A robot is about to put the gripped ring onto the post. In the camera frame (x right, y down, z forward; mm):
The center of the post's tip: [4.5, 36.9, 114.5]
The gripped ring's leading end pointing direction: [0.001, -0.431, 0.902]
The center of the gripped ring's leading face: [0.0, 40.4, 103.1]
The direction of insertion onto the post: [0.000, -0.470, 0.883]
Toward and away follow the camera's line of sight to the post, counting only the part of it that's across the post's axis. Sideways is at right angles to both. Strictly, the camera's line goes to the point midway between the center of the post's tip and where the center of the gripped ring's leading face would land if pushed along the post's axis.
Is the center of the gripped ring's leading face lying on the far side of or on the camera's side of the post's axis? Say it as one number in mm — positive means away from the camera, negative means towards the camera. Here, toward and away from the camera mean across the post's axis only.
-2

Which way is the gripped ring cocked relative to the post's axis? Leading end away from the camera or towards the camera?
away

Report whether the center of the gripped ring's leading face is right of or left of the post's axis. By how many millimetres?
left, 4 mm
